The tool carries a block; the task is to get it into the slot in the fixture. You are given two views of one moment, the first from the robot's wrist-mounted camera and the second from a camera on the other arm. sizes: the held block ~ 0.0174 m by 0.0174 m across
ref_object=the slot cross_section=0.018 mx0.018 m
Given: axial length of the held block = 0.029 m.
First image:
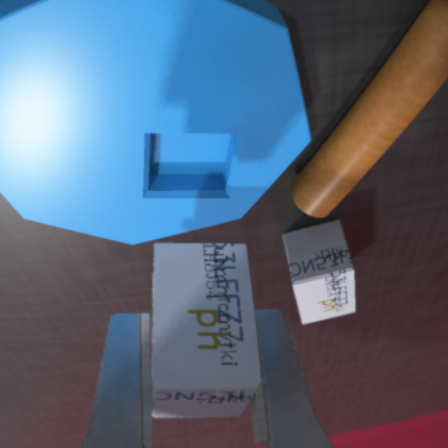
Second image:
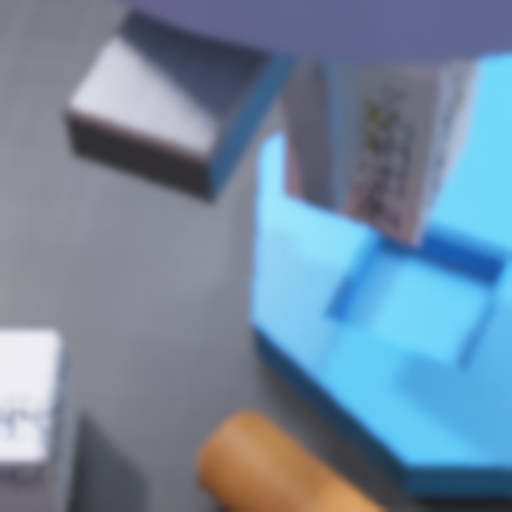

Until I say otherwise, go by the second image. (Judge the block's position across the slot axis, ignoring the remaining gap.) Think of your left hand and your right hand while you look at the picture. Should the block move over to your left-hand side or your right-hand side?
It should move over to the right-hand side.
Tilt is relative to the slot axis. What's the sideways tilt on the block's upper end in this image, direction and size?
Right, 2.8°
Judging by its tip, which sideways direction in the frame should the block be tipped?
Right
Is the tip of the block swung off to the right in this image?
No.
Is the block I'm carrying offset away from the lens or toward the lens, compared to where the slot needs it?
It's offset away from the lens.
